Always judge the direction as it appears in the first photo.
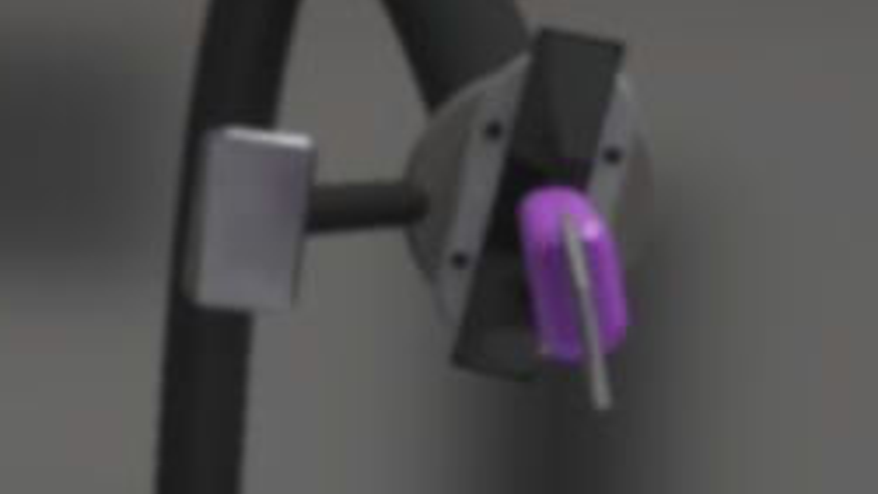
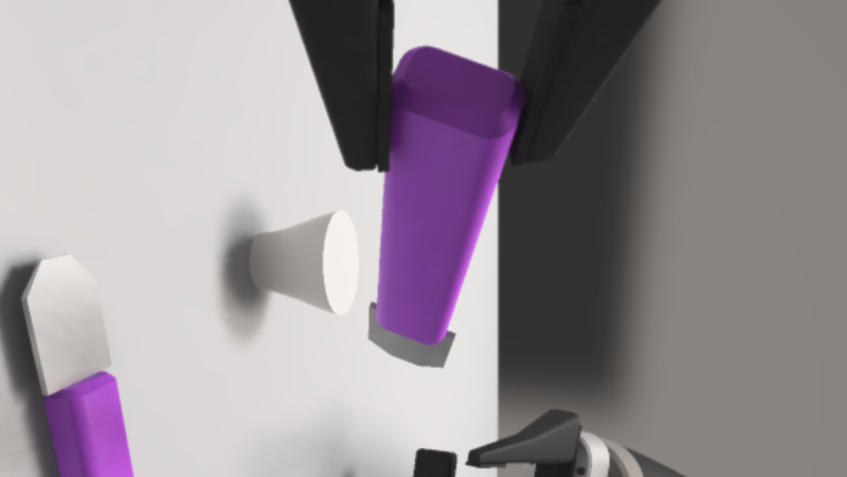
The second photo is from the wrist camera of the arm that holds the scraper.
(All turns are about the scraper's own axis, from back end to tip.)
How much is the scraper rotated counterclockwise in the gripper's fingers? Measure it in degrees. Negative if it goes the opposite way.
26
